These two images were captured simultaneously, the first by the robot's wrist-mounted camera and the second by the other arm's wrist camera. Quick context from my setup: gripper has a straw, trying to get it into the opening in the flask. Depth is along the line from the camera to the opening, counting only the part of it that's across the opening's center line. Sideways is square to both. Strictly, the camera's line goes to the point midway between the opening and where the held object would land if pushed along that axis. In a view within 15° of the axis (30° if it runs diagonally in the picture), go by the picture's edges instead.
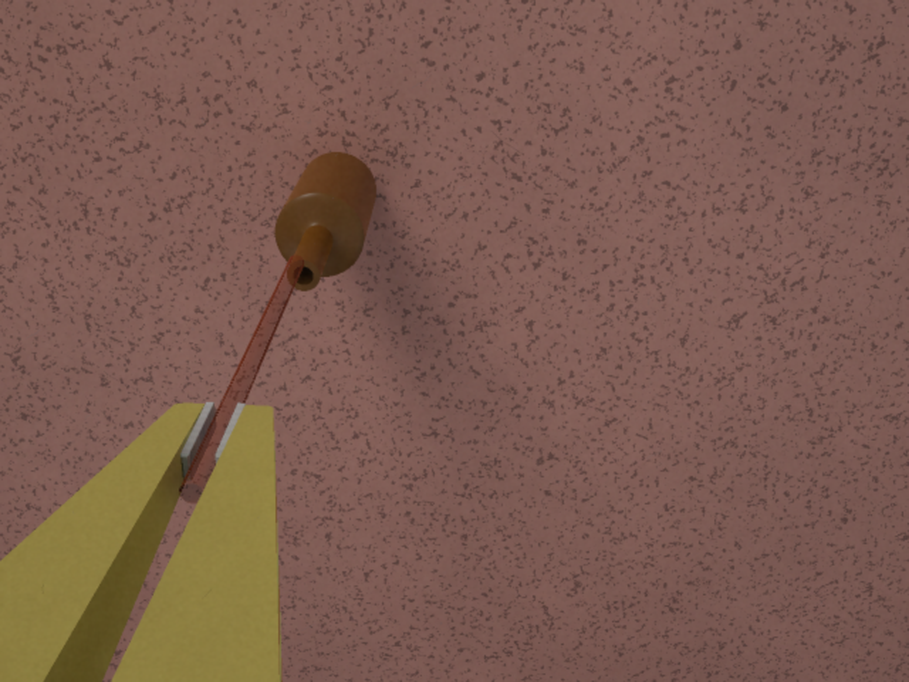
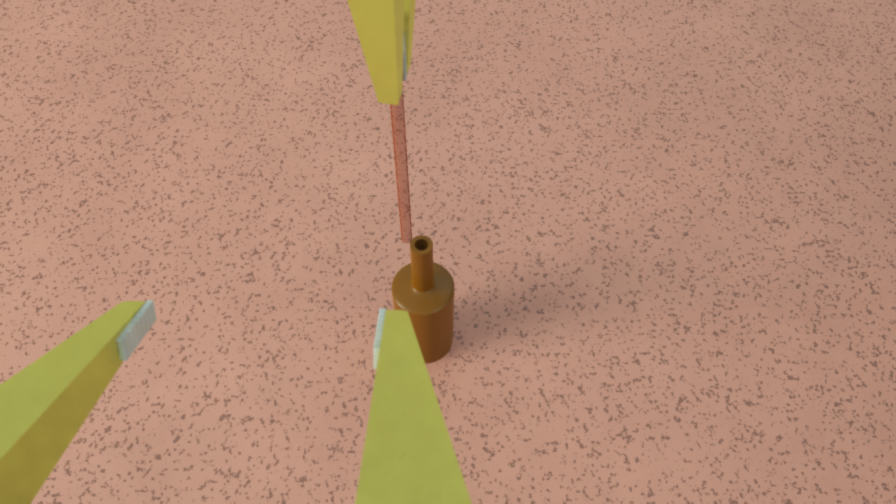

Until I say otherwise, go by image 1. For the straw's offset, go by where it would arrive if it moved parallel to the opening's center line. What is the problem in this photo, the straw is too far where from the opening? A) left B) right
A
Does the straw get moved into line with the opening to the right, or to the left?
right
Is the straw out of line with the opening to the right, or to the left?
left
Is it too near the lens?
Yes
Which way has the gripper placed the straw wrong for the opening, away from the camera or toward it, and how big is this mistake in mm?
Toward the camera, 5 mm.
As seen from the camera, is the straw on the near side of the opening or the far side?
near
